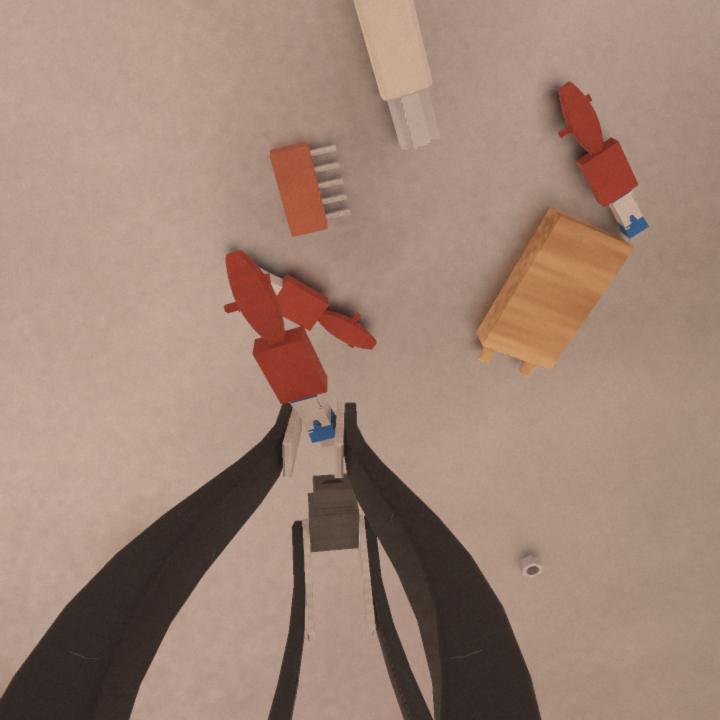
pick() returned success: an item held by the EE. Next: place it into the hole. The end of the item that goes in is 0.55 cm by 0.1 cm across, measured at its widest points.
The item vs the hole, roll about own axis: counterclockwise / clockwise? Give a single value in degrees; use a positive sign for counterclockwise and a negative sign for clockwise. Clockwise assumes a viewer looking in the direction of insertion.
-6
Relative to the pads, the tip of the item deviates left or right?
right
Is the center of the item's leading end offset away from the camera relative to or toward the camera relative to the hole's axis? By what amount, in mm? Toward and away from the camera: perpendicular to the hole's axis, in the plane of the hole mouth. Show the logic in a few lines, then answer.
Tip at (332, 444), hole at (332, 481)
Gap along the axis ≈ 11.2 mm
Pushed straight in, it lands at (332, 475)
Its miss has a component of 6.0 px away from the camera
Scale that way ≈ 2.54 px/mm
Offset = 6.0 / 2.54 = 2.4 mm
So: away, 2.4 mm
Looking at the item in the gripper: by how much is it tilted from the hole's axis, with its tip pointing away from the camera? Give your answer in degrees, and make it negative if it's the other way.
8
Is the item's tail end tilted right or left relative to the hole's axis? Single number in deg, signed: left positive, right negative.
19
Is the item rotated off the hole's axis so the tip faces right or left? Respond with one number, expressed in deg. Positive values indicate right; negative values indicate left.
19
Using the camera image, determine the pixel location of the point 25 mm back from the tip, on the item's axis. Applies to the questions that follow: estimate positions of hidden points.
(297, 378)
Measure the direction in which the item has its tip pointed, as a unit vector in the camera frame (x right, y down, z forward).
[0.30, 0.72, 0.62]
